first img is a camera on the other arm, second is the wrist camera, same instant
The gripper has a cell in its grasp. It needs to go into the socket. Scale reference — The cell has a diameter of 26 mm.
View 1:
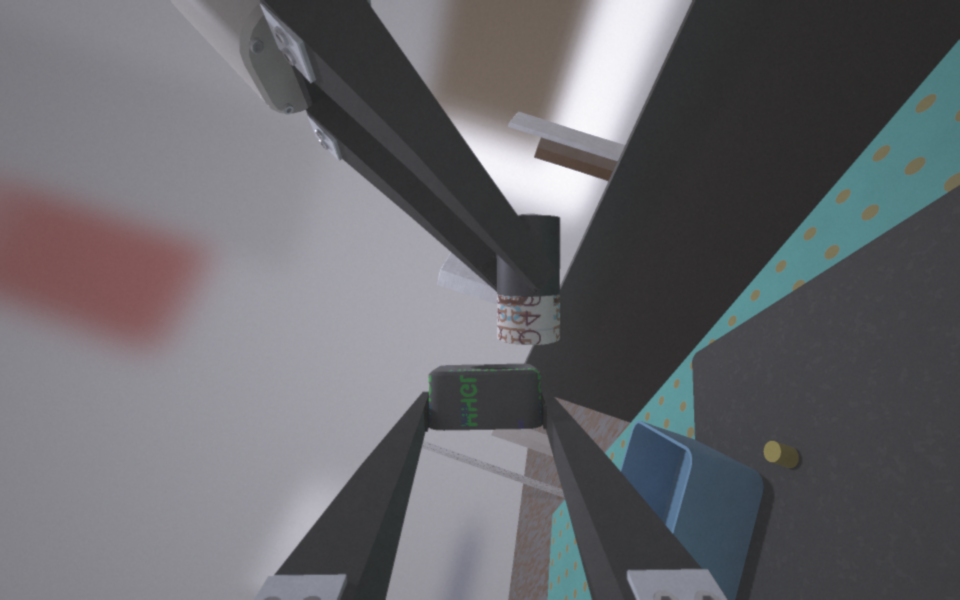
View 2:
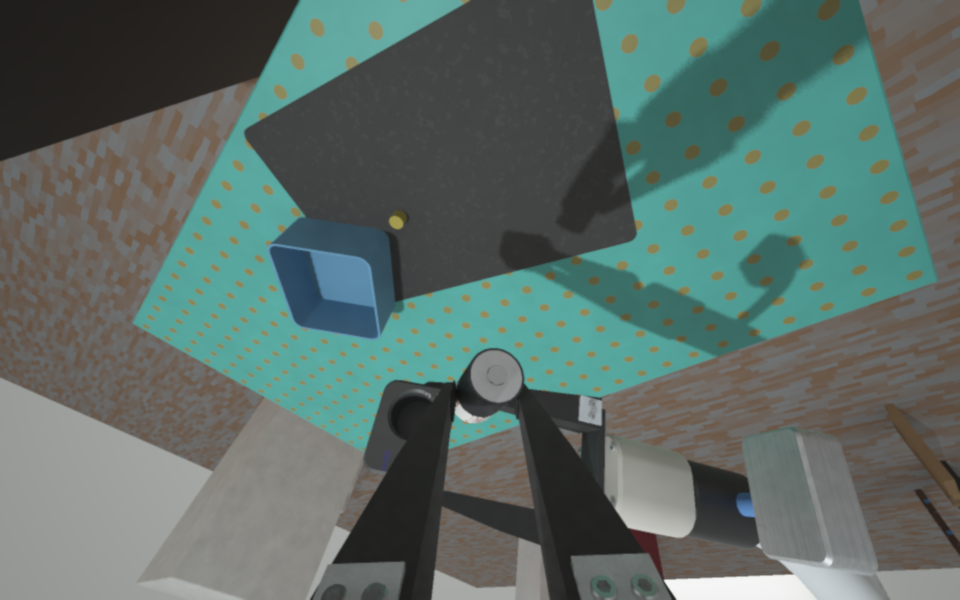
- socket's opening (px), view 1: (499, 366)
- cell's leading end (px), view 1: (528, 338)
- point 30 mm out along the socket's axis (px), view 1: (497, 308)
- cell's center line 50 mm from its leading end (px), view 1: (528, 218)
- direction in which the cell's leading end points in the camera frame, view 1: [0.02, 0.99, 0.11]
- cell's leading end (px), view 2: (473, 399)
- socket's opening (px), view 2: (412, 414)
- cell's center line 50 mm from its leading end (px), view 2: (496, 375)
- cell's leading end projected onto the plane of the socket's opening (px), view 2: (473, 405)
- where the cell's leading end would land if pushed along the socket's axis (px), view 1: (529, 372)
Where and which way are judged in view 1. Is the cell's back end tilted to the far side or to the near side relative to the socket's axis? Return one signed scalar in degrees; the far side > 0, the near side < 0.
-12
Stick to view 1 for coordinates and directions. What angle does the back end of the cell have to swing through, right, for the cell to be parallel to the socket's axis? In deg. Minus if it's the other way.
-1
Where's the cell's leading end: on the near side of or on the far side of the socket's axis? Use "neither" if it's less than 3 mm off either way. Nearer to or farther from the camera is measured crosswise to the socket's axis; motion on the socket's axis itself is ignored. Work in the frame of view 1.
near side
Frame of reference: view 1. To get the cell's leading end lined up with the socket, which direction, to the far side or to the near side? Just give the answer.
far side
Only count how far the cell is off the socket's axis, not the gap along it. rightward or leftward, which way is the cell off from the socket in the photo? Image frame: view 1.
rightward
